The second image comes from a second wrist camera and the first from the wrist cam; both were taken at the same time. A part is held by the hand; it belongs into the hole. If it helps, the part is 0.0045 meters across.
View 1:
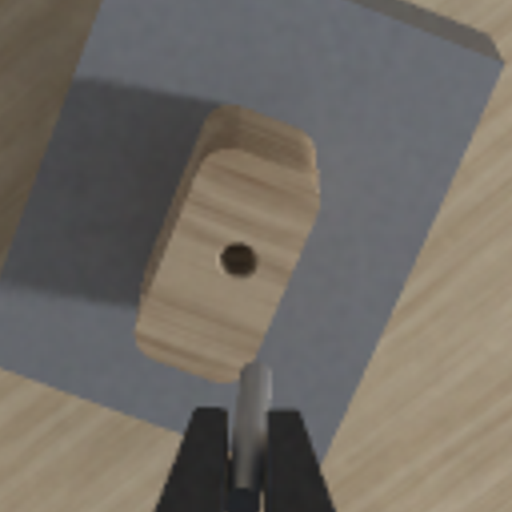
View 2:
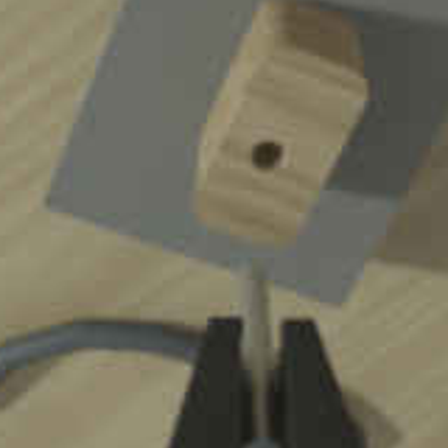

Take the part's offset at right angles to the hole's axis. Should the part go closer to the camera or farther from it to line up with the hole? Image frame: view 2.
Farther
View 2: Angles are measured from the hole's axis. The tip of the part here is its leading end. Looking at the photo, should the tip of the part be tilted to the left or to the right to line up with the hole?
To the right.
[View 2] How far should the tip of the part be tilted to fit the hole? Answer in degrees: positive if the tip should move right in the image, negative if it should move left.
+3°
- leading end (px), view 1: (256, 376)
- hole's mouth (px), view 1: (237, 261)
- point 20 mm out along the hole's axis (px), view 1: (235, 313)
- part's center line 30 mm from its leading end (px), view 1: (244, 486)
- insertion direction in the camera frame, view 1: [-0.02, -0.28, 0.96]
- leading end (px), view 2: (250, 277)
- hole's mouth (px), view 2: (268, 157)
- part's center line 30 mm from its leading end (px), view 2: (260, 427)
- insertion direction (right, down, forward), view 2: [-0.05, -0.41, 0.91]
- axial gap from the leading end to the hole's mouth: 3.77 cm
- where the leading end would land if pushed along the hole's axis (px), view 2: (251, 148)
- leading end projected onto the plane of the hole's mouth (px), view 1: (256, 270)
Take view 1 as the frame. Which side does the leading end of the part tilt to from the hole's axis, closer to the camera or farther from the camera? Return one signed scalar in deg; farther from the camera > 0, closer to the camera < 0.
0
